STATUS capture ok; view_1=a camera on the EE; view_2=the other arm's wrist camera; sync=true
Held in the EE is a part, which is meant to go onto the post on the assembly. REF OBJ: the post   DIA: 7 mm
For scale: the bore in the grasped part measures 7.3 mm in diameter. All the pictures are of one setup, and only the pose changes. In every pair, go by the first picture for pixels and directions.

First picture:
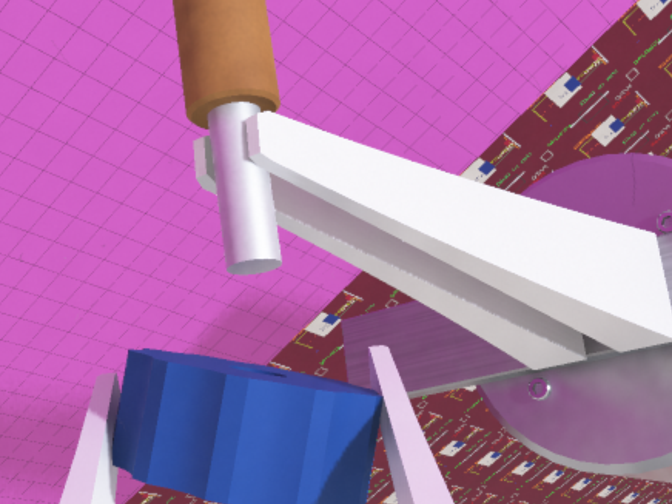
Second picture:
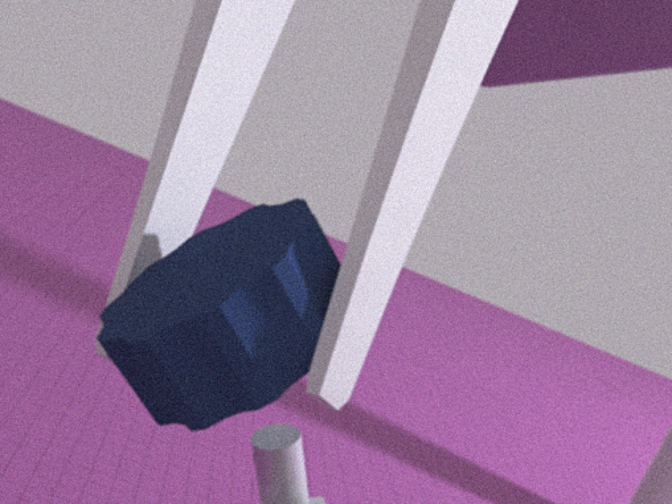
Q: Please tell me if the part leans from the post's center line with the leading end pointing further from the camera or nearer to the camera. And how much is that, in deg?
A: 13° nearer

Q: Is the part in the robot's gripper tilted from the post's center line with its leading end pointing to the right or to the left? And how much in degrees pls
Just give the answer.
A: 17° right

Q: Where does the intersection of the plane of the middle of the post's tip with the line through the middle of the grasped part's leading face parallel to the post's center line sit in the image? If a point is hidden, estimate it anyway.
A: x=244, y=269

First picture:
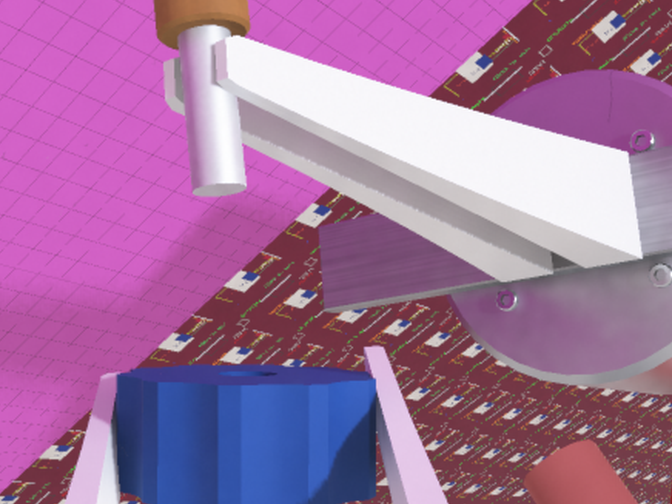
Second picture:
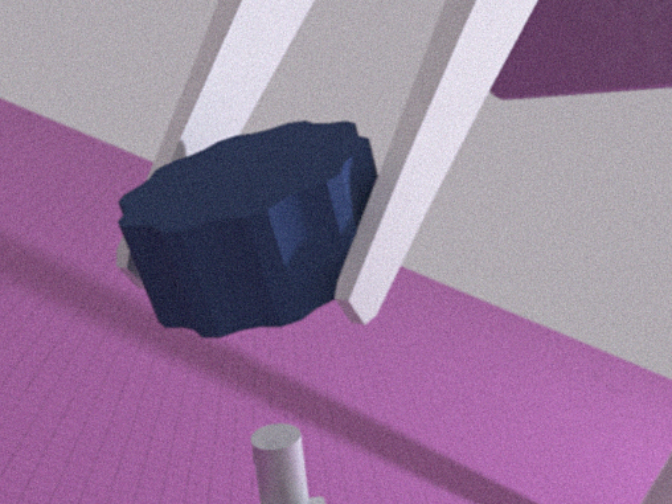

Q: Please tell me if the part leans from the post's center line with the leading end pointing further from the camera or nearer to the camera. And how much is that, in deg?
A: 8° nearer

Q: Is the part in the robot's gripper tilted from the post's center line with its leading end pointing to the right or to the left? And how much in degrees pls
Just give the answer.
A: 6° right

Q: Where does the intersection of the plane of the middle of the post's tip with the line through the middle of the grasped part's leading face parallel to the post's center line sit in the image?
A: x=228, y=184

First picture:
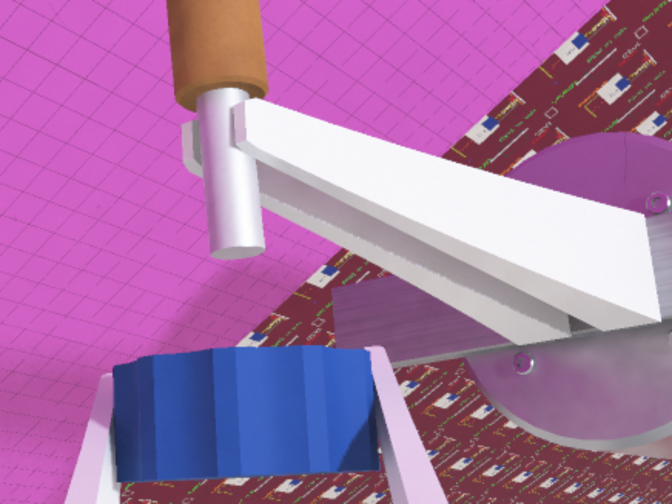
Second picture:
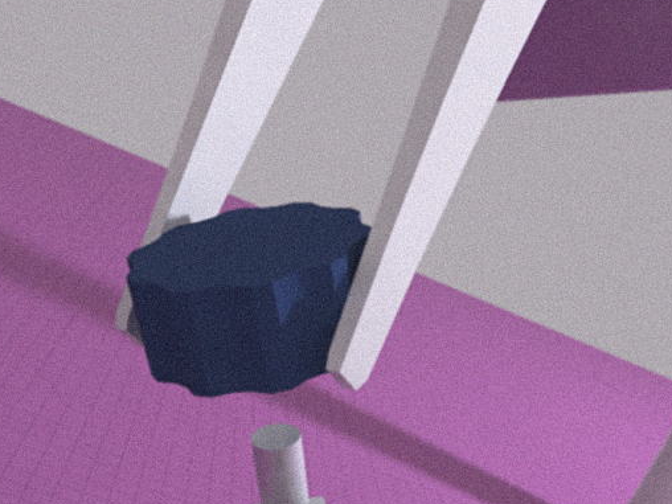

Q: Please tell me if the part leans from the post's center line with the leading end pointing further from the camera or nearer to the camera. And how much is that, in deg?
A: 1° nearer

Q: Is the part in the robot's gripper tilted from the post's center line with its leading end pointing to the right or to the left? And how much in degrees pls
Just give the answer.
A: 3° right

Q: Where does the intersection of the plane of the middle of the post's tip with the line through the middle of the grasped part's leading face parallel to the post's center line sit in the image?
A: x=232, y=250

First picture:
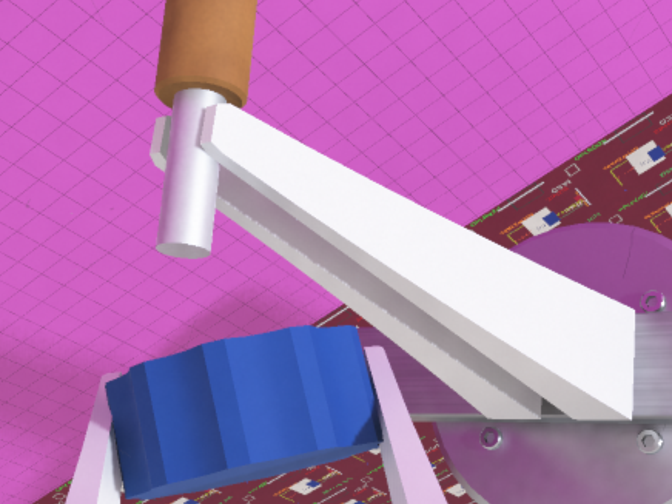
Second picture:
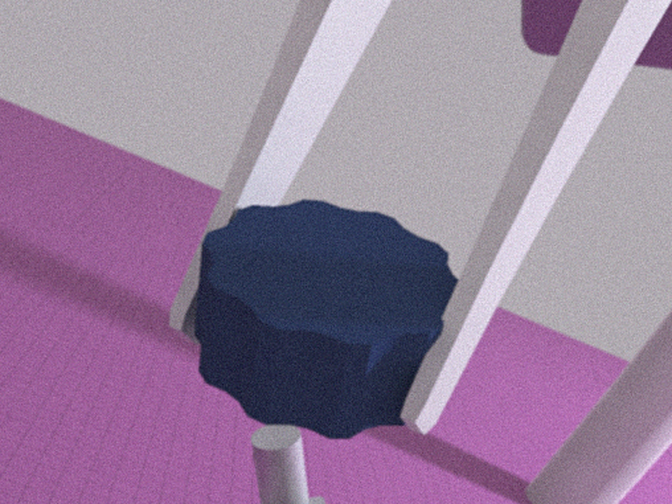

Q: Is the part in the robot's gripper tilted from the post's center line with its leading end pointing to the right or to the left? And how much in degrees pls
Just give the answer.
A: 18° left

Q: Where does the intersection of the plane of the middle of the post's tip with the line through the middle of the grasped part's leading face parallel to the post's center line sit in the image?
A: x=244, y=254

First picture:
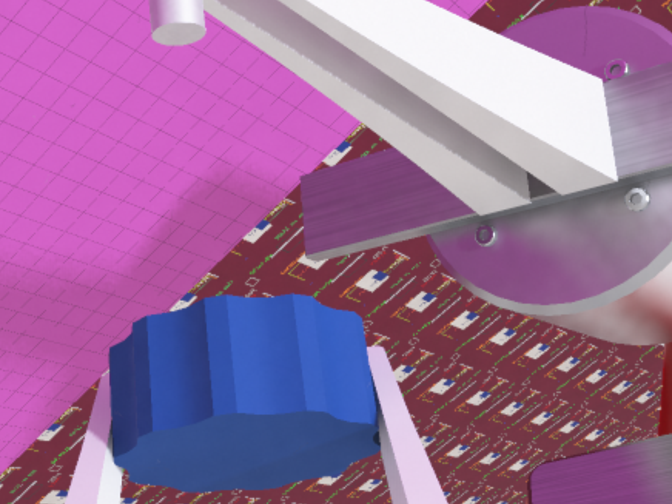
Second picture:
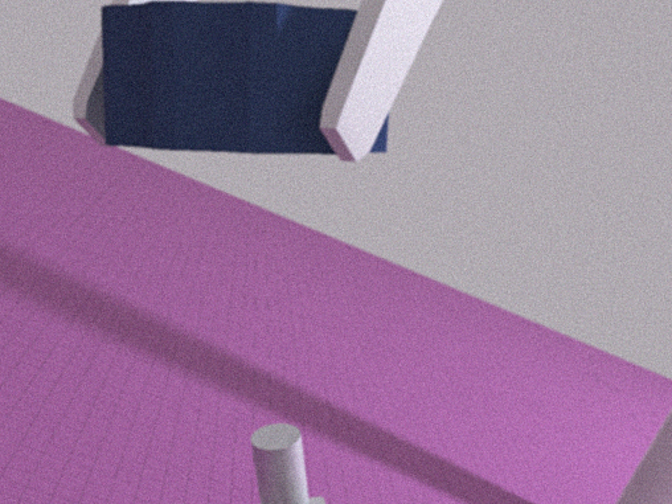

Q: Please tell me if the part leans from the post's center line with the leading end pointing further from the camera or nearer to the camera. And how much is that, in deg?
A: 14° further

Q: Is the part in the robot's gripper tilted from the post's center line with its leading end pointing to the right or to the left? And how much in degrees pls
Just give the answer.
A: 0°

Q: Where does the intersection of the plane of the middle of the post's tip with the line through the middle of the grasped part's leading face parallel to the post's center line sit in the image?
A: x=208, y=40

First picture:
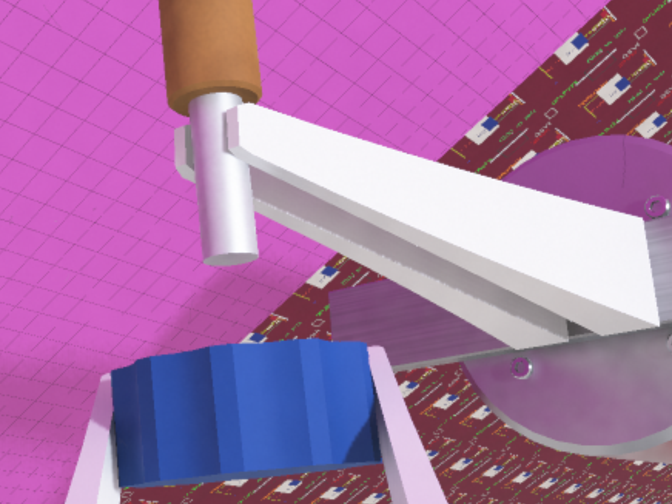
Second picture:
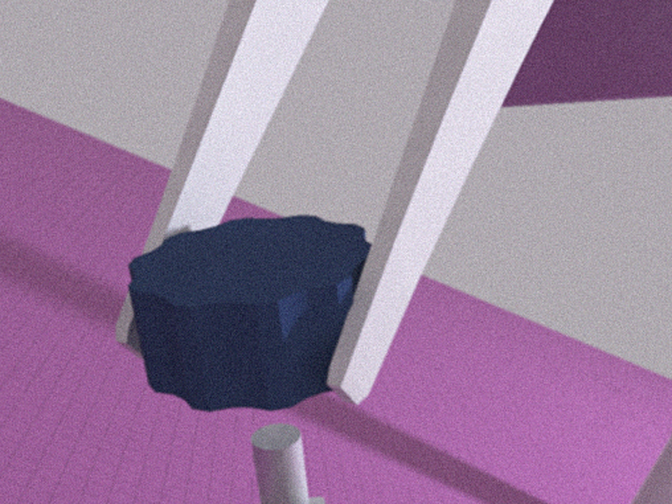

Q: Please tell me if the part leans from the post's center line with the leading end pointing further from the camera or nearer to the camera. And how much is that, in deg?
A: 0°

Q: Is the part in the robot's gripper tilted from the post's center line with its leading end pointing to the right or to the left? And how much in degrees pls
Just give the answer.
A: 0°

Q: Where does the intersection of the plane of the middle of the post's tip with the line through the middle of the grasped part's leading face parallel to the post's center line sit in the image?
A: x=230, y=259
